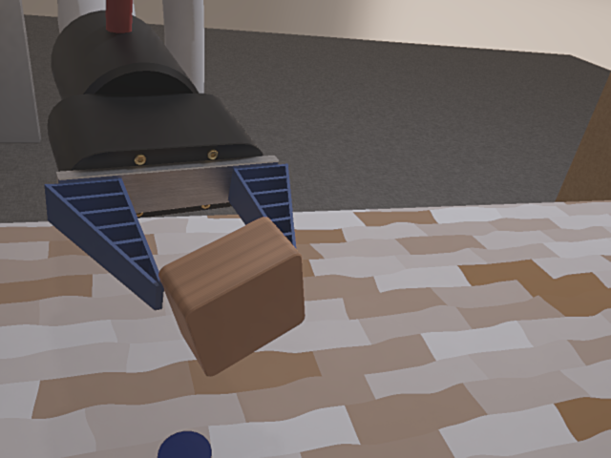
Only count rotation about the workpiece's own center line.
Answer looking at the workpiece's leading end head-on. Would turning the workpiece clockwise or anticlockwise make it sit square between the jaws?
clockwise
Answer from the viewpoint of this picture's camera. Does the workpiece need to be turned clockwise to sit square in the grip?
yes
